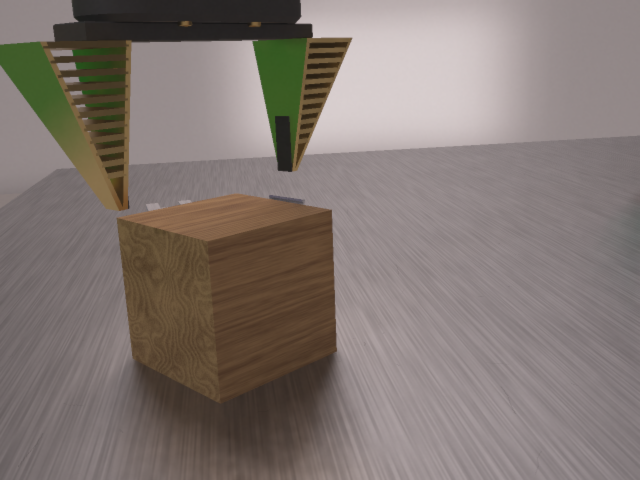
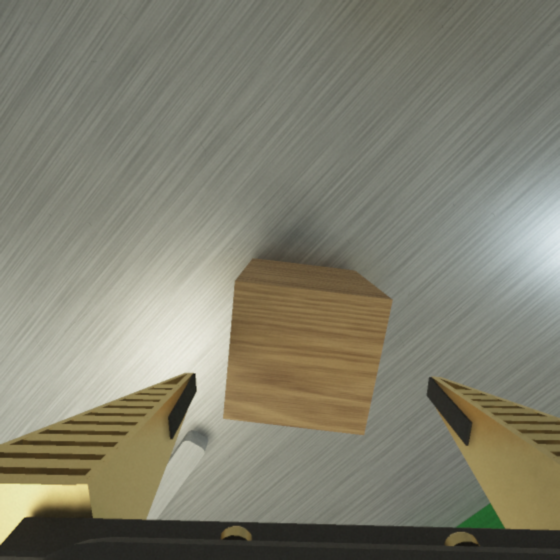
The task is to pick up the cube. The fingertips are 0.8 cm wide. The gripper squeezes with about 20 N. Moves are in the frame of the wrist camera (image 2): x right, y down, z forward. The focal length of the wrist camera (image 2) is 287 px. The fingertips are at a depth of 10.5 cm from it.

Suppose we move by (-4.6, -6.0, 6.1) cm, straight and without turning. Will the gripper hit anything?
Yes

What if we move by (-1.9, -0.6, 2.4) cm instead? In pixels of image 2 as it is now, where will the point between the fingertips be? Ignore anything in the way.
(263, 351)

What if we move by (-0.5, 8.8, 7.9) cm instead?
(289, 477)
